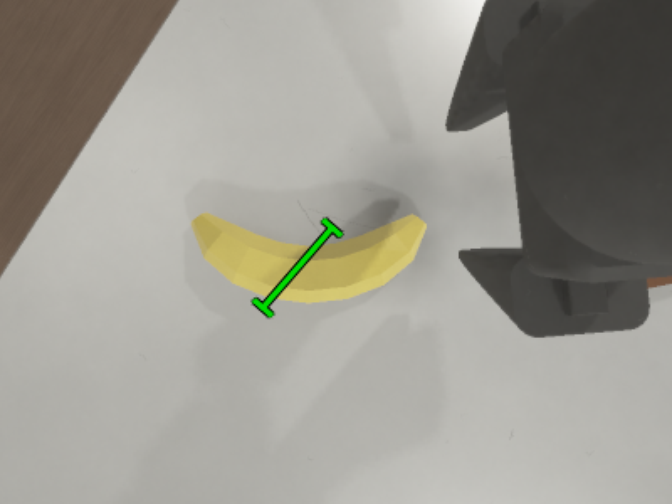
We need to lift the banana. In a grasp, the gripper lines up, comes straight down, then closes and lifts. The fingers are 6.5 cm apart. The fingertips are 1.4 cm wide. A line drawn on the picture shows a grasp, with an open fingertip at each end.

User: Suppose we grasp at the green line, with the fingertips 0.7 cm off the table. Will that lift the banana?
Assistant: Yes.
